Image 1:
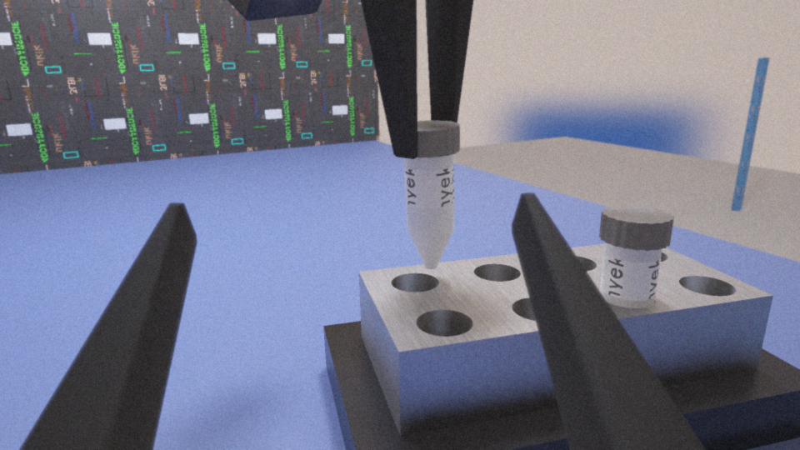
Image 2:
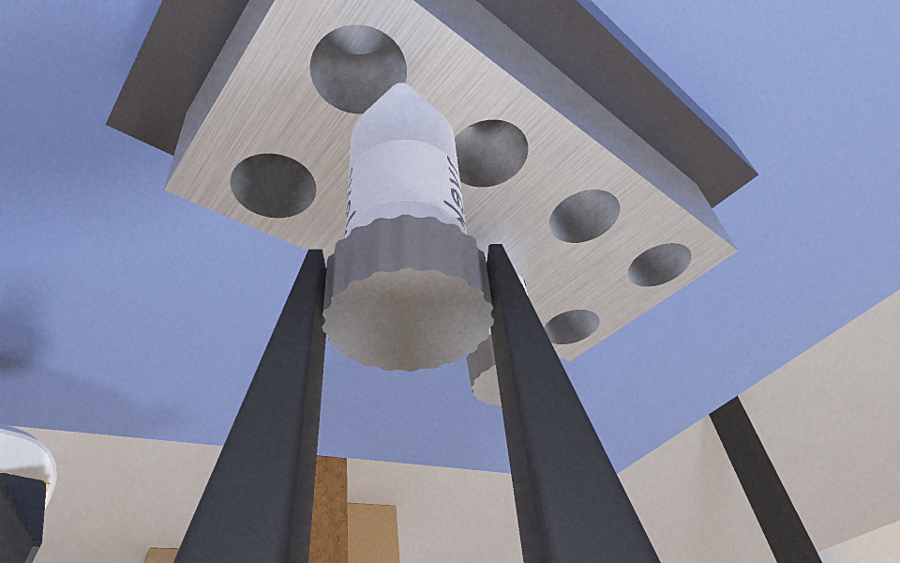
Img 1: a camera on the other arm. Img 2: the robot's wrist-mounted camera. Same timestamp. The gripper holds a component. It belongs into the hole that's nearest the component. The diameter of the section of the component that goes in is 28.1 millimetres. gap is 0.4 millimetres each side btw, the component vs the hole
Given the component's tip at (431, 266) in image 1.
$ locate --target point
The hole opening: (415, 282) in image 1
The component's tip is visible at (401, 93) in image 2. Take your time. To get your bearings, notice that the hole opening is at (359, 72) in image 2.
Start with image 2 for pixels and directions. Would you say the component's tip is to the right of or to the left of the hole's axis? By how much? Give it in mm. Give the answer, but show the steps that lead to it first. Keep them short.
Tip at (401, 93), hole at (359, 72)
Gap along the axis ≈ 6.7 mm
Pushed straight in, it lands at (400, 81)
Its miss has a component of 39.9 px to the right
Scale that way ≈ 3.3 px/mm
Offset = 39.9 / 3.3 = 12.1 mm
So: 12.1 mm right
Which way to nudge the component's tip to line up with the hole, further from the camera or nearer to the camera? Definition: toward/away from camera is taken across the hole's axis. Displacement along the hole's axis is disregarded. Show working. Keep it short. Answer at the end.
Image 2: tip at (401, 93), hole at (359, 72)
Image 1: tip at (431, 266), hole at (415, 282)
Let g be the gap along the axis, d the offset away from image 2's camera, and s the offset to the right in image 2
s ≈ 12.1 mm
In image 2 it looks 6.0 mm out along the axis: 0.49 g + 0.87 d - 0.06 s = 6.0
In image 1 it looks 9.3 mm out along the axis: 0.92 g - 0.22 d + 0.33 s = 9.3
Solving: g = 6.7 mm, d = 4.0 mm
So: Nearer
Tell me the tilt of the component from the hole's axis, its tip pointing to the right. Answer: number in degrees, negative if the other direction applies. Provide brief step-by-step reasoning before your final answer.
Tip at (401, 93)
50 mm back along its center line: (405, 205)
If it were straight, that would be at (416, 204)
The difference has a component of 11.1 px to the left
At about 4.1 px/mm, that's 11.1 / 4.1 = 2.7 mm
Its rear end leans asin(2.7 / 50) = 3° that way, so its tip points to the right
So: 3
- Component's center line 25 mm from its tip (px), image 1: (430, 228)
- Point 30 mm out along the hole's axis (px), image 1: (414, 235)
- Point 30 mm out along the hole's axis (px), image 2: (361, 130)
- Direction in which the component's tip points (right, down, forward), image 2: [-0.07, -0.76, 0.65]
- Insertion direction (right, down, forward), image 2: [-0.13, -0.75, 0.65]
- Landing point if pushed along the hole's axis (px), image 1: (431, 277)
